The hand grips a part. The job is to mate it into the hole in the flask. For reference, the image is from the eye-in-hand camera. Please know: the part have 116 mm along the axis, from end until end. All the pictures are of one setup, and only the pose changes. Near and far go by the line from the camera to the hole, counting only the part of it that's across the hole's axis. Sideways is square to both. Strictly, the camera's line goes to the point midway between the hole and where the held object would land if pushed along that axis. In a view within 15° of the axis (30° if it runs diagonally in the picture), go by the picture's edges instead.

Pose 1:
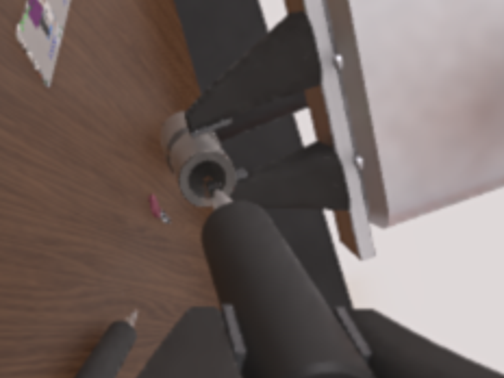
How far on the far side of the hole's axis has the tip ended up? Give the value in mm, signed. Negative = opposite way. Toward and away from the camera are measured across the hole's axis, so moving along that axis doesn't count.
4.7
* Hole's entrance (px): (207, 179)

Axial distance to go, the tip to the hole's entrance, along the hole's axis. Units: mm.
Unclear from nearly end-on: about 0 to 8 mm. A side view would help.

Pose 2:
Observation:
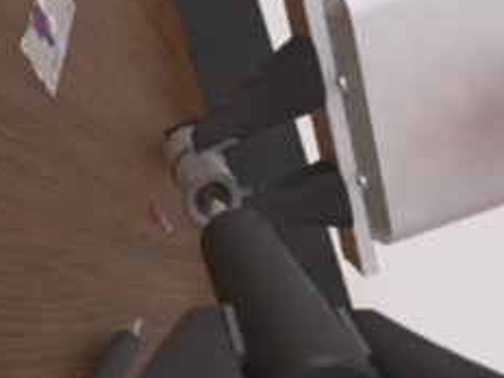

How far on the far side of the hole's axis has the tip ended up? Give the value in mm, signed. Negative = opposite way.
0.0
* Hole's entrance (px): (213, 199)
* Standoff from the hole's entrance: 3.8 mm

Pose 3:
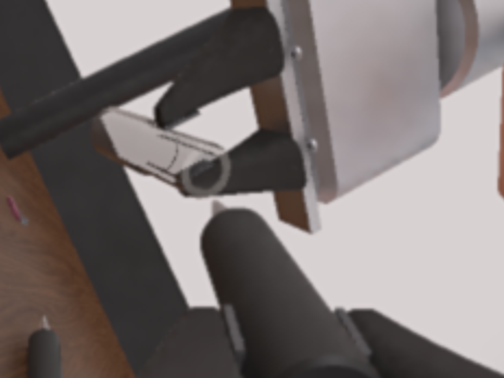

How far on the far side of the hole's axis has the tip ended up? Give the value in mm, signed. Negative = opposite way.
3.2
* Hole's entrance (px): (206, 171)
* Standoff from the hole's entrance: 8.1 mm

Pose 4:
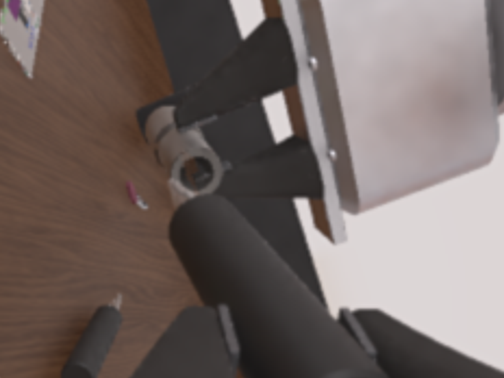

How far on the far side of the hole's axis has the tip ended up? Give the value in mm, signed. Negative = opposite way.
-8.2
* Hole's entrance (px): (196, 173)

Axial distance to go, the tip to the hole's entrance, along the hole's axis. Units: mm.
Unclear at this size: about 4 to 27 mm. A closer look would help.

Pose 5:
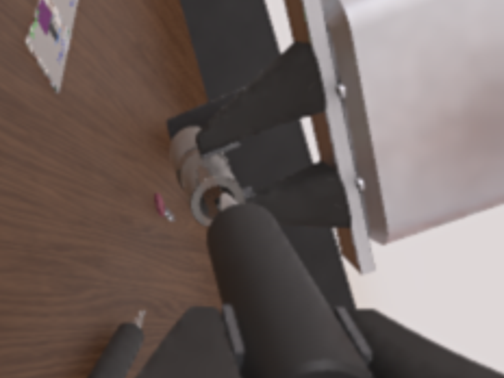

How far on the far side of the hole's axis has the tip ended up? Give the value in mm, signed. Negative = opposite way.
-4.6
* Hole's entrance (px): (217, 203)
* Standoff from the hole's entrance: 11.4 mm

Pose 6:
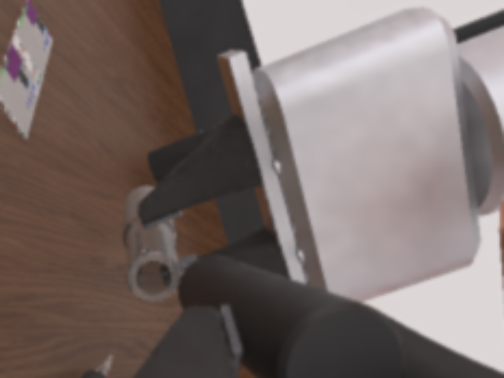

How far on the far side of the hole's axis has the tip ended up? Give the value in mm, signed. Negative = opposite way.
-1.0
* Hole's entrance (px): (153, 277)
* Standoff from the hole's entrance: 3.1 mm

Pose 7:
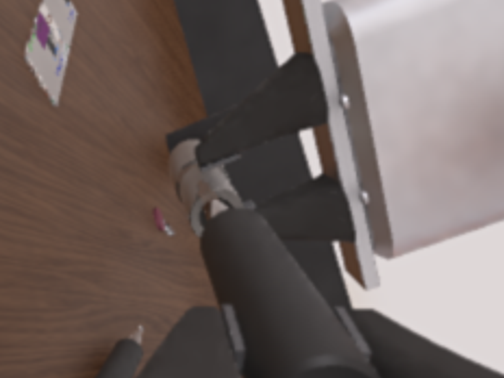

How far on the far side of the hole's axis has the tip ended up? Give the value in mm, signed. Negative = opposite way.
-5.5
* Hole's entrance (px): (217, 216)
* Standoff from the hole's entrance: 3.5 mm

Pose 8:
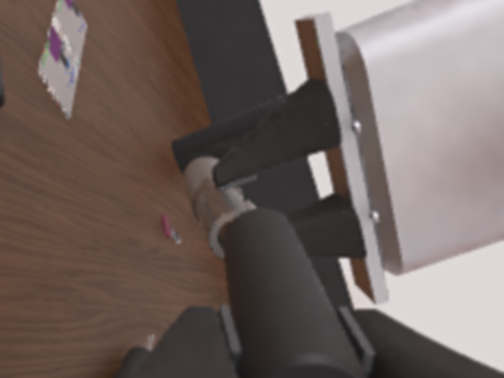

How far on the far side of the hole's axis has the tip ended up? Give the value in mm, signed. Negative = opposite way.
-11.0
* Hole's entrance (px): (235, 236)
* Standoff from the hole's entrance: 9.9 mm
